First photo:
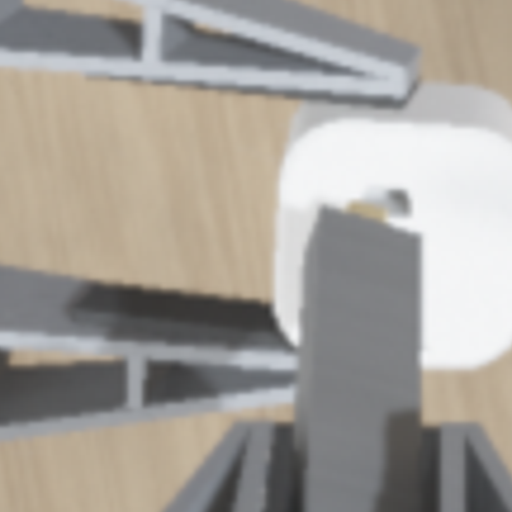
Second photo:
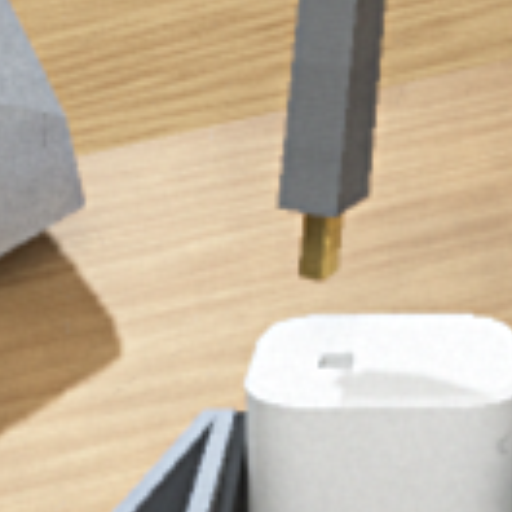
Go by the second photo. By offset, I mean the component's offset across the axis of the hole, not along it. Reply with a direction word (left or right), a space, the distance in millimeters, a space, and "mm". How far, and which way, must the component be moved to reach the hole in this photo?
right 2 mm
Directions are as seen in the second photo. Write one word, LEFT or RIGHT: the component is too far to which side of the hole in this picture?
LEFT
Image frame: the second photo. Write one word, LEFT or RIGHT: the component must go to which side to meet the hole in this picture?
RIGHT
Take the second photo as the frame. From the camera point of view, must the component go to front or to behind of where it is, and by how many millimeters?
To behind, 2 mm
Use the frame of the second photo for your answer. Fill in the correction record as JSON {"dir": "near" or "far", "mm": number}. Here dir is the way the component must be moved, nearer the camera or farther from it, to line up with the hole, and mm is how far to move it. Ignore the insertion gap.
{"dir": "far", "mm": 2}
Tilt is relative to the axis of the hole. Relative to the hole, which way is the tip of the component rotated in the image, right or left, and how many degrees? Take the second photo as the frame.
Left, 6 degrees
